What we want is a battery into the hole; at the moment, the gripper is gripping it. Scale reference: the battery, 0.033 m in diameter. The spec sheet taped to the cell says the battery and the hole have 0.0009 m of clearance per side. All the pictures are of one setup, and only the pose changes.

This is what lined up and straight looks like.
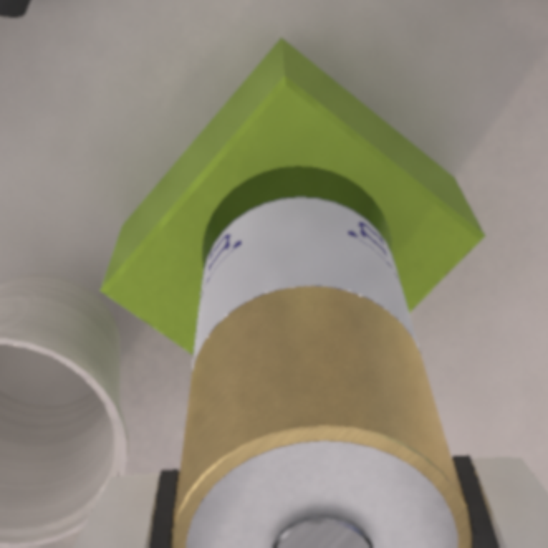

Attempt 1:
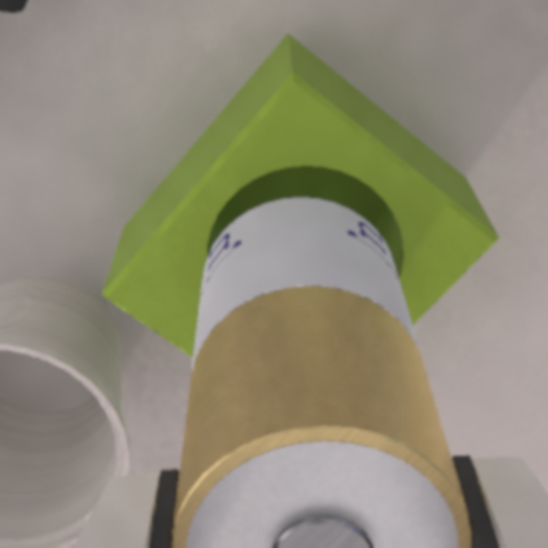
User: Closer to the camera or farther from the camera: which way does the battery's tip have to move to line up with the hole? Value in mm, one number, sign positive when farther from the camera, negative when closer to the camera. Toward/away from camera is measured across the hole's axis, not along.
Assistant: -1.8

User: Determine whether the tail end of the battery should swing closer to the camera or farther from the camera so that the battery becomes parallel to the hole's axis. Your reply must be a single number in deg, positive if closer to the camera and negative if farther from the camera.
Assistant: 0

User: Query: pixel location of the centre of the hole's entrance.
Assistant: (305, 257)

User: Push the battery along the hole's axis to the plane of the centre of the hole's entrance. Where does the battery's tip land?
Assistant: (297, 267)

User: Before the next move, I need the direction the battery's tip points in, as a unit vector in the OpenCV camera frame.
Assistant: [-0.01, -0.33, 0.94]

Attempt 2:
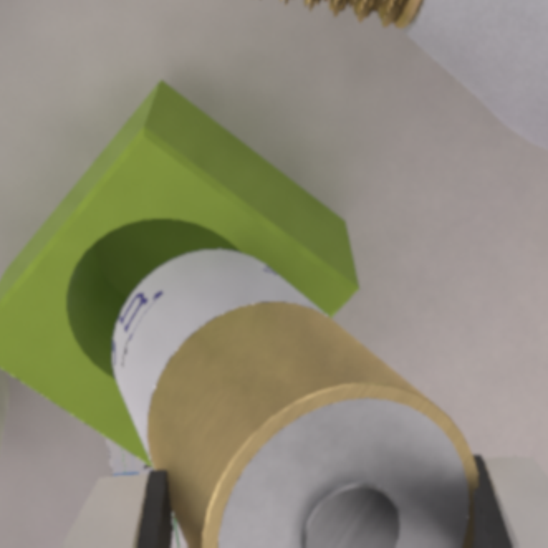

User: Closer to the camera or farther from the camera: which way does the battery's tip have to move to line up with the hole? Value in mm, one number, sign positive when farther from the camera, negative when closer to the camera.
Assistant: -1.5

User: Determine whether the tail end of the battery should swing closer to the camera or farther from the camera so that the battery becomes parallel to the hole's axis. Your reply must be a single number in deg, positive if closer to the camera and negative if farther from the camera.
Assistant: -14

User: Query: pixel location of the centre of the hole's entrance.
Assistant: (165, 308)

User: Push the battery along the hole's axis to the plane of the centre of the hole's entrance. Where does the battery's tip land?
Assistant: (210, 321)

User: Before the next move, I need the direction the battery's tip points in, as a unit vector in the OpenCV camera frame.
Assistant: [-0.31, -0.12, 0.94]

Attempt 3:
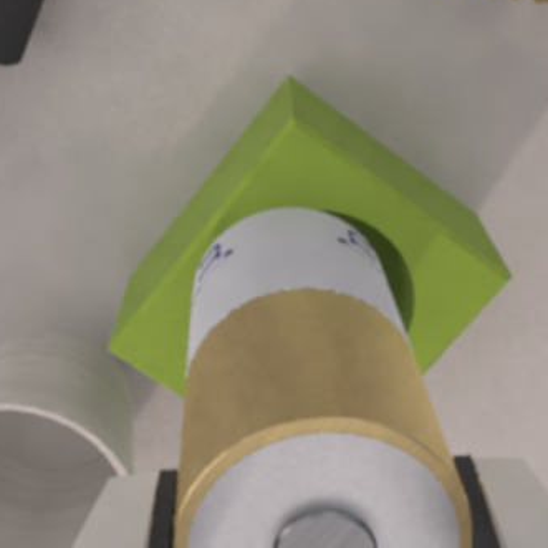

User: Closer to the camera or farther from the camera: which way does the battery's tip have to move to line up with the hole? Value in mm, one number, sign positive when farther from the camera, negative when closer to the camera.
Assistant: 2.1

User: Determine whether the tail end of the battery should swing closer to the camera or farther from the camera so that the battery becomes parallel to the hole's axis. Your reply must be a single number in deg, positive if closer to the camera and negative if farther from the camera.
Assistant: 0

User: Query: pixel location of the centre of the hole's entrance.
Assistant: (313, 304)

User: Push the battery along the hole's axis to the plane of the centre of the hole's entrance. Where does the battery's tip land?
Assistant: (289, 294)

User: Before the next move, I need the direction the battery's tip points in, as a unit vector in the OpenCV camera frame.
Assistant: [-0.04, -0.29, 0.96]

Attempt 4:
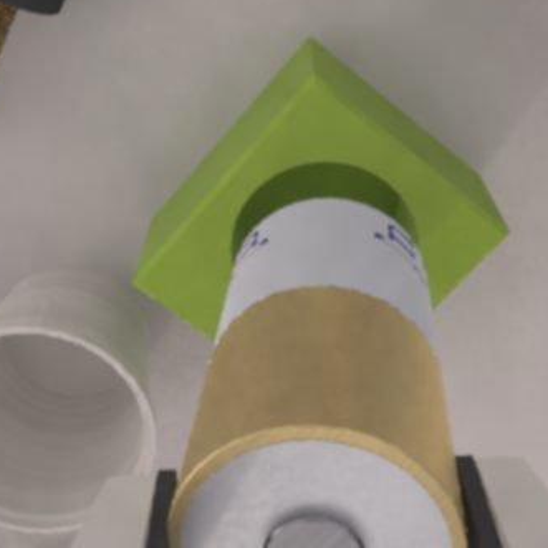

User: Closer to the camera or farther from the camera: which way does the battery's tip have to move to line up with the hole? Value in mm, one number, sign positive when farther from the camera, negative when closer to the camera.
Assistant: 0.4

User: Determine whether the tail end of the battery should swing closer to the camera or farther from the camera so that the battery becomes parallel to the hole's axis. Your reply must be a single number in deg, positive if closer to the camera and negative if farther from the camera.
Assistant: 0

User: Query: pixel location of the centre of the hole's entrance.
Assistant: (324, 249)

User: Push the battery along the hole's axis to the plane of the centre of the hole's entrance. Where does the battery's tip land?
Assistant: (325, 247)

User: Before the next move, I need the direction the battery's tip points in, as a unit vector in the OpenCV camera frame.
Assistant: [0.09, -0.33, 0.94]

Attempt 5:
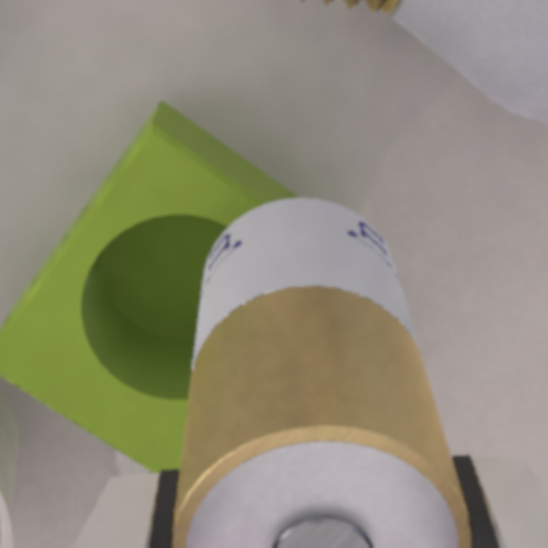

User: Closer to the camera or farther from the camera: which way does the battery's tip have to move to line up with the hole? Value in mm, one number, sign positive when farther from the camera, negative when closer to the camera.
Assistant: 5.3

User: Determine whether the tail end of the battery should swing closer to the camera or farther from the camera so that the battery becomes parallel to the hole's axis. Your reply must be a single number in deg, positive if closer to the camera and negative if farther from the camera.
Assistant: 9

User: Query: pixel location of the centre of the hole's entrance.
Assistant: (179, 308)

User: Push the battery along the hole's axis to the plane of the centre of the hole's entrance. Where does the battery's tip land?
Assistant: (296, 271)

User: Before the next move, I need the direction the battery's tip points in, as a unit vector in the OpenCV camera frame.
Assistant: [-0.01, -0.33, 0.94]

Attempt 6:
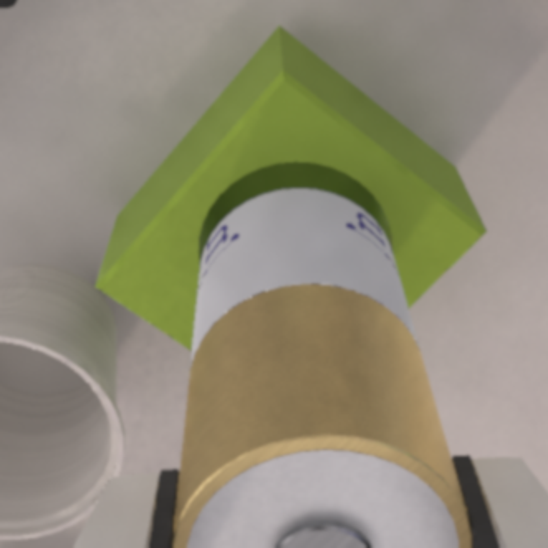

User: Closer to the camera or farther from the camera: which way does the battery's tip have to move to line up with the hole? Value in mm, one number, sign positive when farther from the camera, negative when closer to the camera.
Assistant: 0.5

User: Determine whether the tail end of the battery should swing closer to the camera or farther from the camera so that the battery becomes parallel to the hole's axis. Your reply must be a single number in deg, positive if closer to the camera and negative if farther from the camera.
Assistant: 0

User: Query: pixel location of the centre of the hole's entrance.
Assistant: (295, 251)

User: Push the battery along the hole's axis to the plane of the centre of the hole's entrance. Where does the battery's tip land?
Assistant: (295, 248)

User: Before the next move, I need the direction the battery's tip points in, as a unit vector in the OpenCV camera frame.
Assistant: [-0.02, -0.37, 0.93]

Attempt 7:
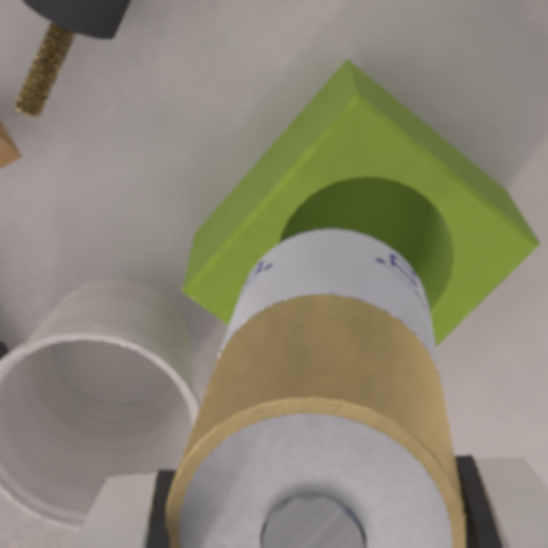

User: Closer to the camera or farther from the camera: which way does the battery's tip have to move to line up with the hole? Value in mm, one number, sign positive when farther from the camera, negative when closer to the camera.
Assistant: 1.4

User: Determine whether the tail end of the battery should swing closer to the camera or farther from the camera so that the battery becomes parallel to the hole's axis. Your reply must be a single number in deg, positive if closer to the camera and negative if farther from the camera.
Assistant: -7

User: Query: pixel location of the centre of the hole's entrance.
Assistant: (365, 259)

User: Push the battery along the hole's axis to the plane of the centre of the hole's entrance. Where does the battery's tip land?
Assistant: (326, 258)

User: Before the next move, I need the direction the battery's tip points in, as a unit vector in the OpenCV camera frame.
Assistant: [0.10, -0.20, 0.98]
